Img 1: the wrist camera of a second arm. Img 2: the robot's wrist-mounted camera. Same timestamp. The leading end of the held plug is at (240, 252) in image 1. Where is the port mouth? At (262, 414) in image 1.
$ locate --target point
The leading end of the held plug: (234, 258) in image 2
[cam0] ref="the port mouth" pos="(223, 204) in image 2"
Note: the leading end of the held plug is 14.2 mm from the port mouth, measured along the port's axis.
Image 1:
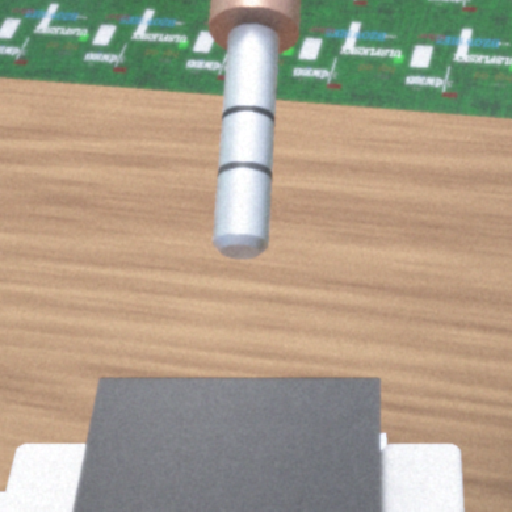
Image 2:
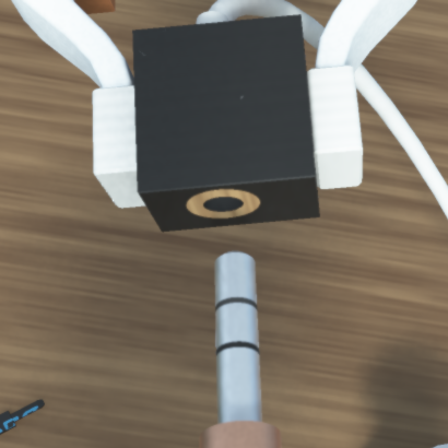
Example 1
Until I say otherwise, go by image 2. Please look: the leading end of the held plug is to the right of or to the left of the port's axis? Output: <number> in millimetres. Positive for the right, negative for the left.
1.3

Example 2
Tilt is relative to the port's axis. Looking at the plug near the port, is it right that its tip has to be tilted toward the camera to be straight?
Yes

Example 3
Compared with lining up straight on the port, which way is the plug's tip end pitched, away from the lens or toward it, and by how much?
Away from the lens, 15°

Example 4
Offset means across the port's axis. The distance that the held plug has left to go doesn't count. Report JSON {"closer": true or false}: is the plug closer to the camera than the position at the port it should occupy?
{"closer": true}

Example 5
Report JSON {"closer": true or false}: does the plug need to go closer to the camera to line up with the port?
{"closer": false}

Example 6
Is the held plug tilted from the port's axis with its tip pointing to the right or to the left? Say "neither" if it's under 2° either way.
neither

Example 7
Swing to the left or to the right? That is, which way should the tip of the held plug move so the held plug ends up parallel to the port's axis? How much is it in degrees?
Left, 1°

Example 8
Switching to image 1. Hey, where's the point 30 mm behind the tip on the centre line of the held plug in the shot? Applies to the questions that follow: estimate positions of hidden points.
(254, 32)

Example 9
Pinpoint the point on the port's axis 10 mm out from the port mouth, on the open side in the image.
(269, 338)

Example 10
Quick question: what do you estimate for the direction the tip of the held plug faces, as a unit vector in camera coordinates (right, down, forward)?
[0.00, 0.89, -0.46]

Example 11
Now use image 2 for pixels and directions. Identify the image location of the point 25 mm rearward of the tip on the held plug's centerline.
(239, 403)

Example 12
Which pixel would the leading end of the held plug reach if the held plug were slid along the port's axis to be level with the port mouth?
(229, 176)

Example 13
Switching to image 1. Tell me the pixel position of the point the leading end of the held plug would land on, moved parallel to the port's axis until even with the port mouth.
(227, 360)

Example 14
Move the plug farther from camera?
Yes

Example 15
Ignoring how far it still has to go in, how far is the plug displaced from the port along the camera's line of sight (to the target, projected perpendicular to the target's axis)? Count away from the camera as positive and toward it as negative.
-10.9 mm

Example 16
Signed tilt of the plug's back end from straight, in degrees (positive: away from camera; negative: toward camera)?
-15°

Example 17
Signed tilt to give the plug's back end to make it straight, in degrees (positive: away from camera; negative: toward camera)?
+15°
